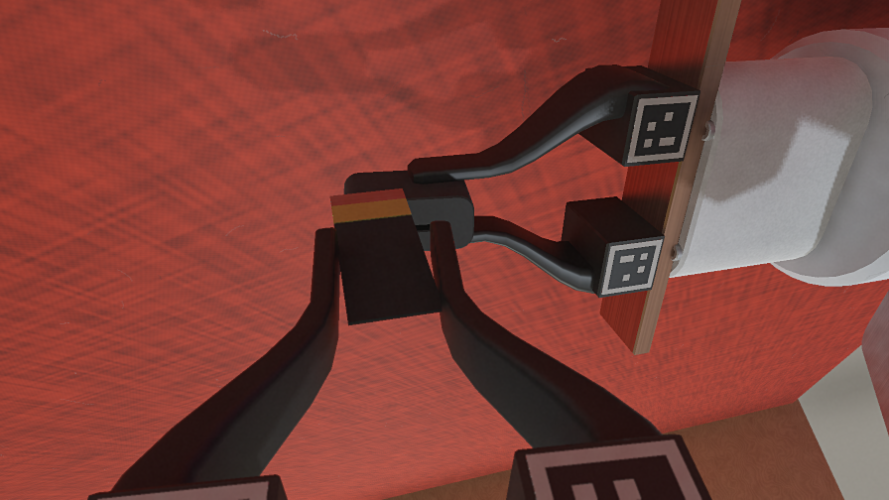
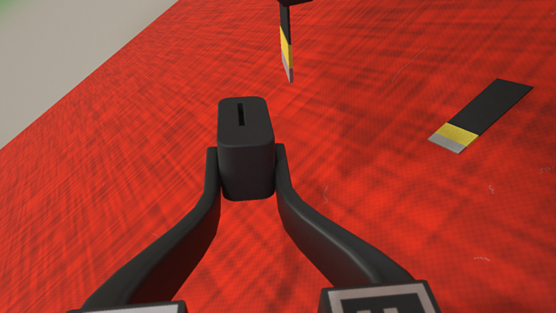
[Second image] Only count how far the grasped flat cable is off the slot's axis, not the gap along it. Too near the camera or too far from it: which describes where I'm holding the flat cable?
Too far from it.
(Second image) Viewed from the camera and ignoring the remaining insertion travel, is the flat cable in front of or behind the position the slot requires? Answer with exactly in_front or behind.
behind
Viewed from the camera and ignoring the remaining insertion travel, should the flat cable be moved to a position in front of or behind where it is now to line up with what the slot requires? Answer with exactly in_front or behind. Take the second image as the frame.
in_front
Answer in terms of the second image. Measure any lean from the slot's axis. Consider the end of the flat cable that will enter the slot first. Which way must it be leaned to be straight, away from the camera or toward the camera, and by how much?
Toward the camera, 6°
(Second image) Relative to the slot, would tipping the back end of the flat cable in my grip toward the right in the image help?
Yes
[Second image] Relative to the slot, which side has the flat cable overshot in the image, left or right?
Right
